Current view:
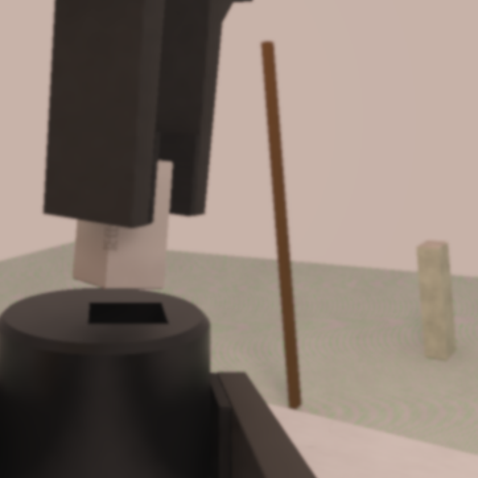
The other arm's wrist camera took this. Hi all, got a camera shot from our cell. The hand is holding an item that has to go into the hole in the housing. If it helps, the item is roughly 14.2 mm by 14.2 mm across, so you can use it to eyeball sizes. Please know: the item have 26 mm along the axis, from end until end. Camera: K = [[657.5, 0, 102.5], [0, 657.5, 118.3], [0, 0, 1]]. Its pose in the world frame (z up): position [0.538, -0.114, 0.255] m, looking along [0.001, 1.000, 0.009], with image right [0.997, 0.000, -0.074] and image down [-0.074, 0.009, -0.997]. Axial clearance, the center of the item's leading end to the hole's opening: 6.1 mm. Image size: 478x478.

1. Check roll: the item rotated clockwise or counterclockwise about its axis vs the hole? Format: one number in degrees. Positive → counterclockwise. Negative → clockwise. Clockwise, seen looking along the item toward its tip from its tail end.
30.0
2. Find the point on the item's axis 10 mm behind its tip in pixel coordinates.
(120, 236)
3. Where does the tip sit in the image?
(117, 283)
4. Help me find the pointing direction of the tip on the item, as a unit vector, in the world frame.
[-0.15, -0.11, -0.98]
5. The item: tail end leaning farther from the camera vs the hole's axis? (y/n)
Yes
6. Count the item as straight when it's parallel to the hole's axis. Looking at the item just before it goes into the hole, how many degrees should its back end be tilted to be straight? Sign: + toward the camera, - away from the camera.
+6.0°
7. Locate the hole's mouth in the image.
(126, 312)
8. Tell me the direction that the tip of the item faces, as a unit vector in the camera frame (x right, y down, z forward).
[-0.08, 0.99, -0.12]
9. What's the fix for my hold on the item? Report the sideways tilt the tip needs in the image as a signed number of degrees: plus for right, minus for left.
4.3°
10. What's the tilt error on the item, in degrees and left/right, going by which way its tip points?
4.3° left
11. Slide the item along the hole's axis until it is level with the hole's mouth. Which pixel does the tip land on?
(117, 312)
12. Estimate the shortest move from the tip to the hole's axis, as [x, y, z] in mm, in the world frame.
[2.0, 0.0, -0.2]
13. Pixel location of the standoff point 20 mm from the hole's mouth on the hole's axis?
(126, 217)
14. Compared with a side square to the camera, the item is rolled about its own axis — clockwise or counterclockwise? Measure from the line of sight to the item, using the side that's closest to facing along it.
Counterclockwise
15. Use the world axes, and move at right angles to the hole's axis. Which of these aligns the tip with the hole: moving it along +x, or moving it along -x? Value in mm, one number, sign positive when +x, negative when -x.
2
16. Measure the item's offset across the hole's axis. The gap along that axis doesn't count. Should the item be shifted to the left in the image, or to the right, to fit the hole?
It should be shifted to the right.
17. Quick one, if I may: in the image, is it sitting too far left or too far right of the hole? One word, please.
left
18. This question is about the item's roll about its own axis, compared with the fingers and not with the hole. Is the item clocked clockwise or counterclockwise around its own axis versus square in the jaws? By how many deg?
Clockwise, 29.6°
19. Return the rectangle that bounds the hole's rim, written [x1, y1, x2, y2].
[87, 302, 169, 324]
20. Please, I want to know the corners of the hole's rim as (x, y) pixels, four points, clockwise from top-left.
(89, 302), (161, 302), (169, 324), (87, 324)
